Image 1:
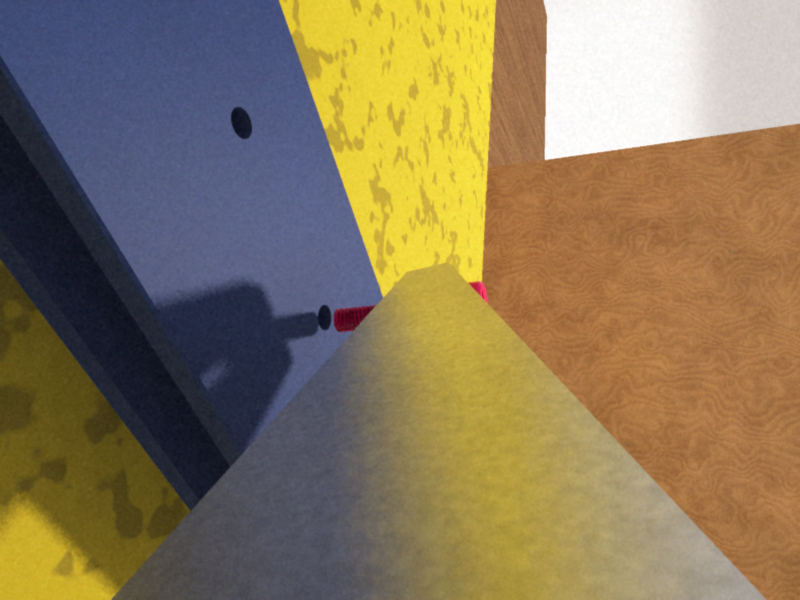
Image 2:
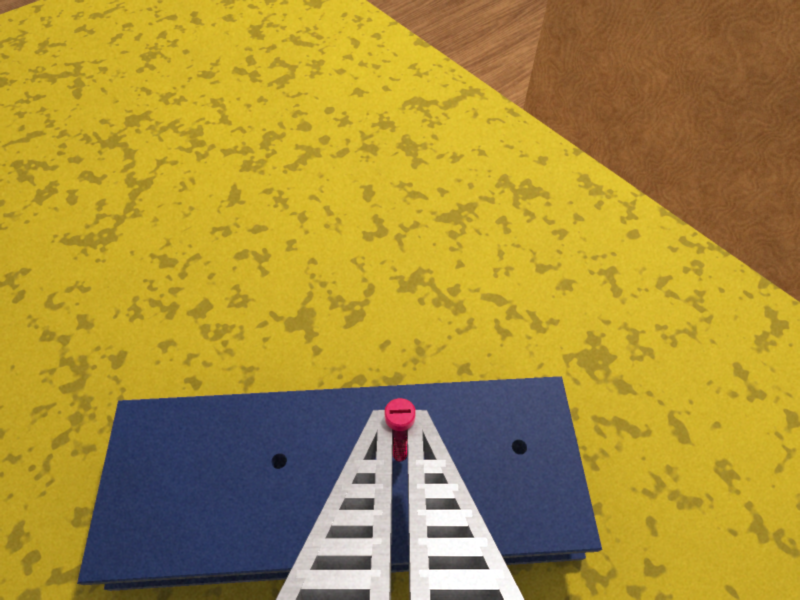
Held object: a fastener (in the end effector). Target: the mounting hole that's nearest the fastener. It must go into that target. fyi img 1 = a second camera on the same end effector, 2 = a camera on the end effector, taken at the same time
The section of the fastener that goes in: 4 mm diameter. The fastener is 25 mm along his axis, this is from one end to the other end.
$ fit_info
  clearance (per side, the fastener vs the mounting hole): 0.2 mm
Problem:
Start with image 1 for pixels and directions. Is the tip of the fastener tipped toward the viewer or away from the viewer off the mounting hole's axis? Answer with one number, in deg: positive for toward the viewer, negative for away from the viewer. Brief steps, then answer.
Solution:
Tip at (337, 320)
10 mm back along its center line: (394, 314)
If it were straight, that would be at (392, 319)
The difference has a component of 3.0 px away from the viewer
At about 2.64 px/mm, that's 3.0 / 2.64 = 1.1 mm
Its tail end leans asin(1.1 / 10) = 6° that way, so its tip points toward the viewer
Answer: 6
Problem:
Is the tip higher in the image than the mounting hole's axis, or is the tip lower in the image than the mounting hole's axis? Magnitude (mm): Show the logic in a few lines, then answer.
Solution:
Tip at (337, 320), mounting hole at (324, 317)
Gap along the axis ≈ 3.2 mm
Pushed straight in, it lands at (321, 321)
Its miss has a component of 3.4 px toward the bottom of the picture
Scale that way ≈ 5.91 px/mm
Offset = 3.4 / 5.91 = 0.6 mm
Answer: lower, 0.6 mm
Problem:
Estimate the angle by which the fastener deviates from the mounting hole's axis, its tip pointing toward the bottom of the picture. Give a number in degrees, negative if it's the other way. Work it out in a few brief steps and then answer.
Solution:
Tip at (337, 320)
10 mm back along its center line: (394, 314)
If it were straight, that would be at (392, 319)
The difference has a component of 4.3 px toward the top of the picture
At about 6.26 px/mm, that's 4.3 / 6.26 = 0.7 mm
Its tail end leans asin(0.7 / 10) = 4° that way, so its tip points toward the bottom of the picture
Answer: 4
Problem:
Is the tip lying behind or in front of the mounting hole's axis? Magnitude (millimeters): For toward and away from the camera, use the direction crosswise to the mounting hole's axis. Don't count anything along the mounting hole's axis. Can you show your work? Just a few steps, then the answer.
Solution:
Image 1: tip at (337, 320), mounting hole at (324, 317)
Image 2: tip at (399, 454), mounting hole at (400, 454)
Let g be the gap along the axis, d the offset away from image 1's camera, and s the offset downward in image 1
s ≈ 0.6 mm
In image 1 it looks 2.1 mm out along the axis: 0.85 g + 0.53 d = 2.1
In image 2 it looks -0.2 mm out along the axis: 0.29 g + 0.8 d - 0.52 s = -0.2
Solving: g = 3.1 mm, d = -1.0 mm
Answer: in front, 1.0 mm
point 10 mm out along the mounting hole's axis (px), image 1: (377, 315)
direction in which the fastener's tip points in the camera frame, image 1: [-0.95, 0.11, 0.30]
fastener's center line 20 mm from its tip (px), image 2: (400, 420)
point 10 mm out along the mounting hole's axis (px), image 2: (400, 442)
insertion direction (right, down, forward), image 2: [0.00, 0.53, 0.85]
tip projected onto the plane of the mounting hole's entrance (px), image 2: (399, 458)
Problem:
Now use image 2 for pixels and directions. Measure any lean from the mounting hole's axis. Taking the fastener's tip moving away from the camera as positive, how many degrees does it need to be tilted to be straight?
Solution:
8°
